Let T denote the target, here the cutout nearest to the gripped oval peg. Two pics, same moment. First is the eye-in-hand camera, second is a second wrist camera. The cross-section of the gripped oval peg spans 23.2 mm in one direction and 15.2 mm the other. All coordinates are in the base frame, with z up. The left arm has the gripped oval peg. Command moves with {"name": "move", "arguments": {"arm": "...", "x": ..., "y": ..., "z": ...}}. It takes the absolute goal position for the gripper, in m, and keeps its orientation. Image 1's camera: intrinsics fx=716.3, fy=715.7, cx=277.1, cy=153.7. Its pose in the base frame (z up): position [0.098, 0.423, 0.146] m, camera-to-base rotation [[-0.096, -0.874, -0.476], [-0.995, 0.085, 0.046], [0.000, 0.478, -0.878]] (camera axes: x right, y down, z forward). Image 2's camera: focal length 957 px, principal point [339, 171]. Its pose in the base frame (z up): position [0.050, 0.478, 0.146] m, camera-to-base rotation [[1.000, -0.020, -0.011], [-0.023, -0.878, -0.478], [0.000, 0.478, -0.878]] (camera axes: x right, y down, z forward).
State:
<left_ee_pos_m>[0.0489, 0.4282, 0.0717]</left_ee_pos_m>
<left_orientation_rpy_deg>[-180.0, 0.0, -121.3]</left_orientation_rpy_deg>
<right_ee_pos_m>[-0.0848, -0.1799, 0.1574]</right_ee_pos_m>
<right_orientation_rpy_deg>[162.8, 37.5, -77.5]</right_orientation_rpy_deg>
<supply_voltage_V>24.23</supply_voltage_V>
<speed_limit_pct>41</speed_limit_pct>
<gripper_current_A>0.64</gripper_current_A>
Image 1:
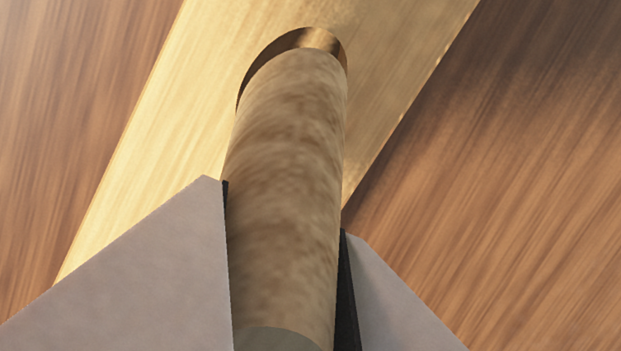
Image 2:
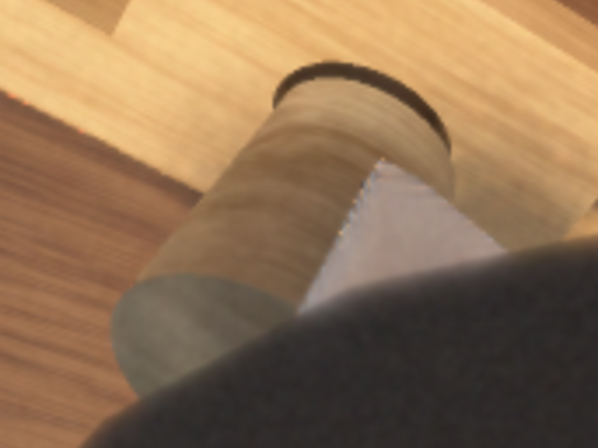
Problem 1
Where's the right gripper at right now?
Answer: [-0.0848, -0.1799, 0.1574]
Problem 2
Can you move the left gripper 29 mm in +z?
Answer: {"name": "move", "arguments": {"arm": "left", "x": 0.0489, "y": 0.4282, "z": 0.1007}}
